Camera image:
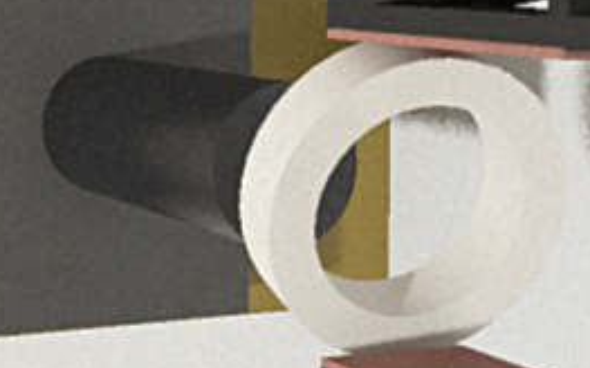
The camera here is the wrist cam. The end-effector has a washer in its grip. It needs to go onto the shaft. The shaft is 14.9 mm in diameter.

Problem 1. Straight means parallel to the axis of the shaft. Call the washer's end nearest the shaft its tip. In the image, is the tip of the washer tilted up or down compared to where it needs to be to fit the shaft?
up
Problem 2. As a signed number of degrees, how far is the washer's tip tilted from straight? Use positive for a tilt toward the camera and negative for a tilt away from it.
-4°
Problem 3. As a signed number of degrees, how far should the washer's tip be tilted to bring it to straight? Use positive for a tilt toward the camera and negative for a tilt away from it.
+4°
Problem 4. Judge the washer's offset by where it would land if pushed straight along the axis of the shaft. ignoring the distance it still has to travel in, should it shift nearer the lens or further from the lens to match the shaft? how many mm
further from the lens, 2.7 mm
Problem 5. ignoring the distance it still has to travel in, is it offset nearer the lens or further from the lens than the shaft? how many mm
nearer the lens, 2.7 mm
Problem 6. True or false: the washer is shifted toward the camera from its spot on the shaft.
True
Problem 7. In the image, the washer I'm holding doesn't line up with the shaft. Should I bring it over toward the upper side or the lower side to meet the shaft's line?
lower
